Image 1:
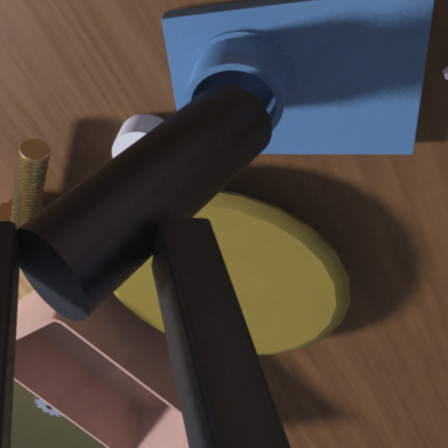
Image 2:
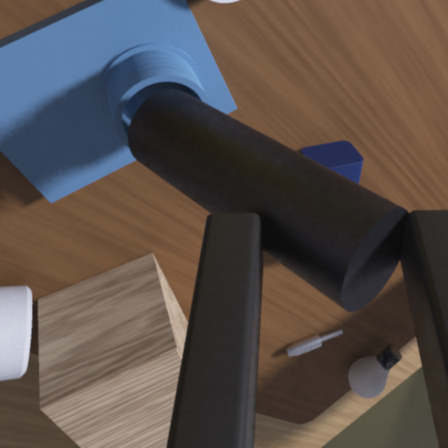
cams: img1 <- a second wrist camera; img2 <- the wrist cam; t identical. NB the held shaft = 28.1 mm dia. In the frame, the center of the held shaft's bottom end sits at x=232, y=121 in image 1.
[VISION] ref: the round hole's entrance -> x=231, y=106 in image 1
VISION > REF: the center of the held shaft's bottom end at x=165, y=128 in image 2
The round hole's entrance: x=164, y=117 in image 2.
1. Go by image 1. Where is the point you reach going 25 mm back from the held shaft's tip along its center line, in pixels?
x=190, y=156

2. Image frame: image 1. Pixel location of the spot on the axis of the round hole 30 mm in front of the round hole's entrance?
x=220, y=157

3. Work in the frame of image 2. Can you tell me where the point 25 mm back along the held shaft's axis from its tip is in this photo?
x=212, y=157

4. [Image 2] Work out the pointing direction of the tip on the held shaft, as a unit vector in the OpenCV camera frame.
[-0.73, -0.37, 0.57]

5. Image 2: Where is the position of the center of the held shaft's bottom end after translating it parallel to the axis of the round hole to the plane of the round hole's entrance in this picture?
x=160, y=116

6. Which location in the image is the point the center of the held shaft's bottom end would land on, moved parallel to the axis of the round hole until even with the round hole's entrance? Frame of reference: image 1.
x=234, y=108

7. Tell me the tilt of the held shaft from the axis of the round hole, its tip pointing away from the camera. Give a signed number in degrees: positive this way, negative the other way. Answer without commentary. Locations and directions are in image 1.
-1

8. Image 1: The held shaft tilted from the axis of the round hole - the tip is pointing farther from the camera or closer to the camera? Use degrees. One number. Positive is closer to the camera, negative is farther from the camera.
1

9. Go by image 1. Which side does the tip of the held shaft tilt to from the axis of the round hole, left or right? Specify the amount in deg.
24 degrees right

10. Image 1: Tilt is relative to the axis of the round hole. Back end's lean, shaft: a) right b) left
b

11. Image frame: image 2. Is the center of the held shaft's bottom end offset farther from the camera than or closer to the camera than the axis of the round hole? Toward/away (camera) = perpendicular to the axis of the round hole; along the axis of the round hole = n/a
Closer

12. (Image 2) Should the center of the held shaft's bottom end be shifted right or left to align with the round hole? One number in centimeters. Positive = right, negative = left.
0.1

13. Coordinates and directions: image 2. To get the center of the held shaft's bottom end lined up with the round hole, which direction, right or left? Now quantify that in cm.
0.1 cm right

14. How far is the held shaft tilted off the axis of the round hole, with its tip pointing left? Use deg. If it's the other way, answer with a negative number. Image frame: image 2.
24

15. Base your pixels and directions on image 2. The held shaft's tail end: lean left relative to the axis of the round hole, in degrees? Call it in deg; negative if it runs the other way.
-24
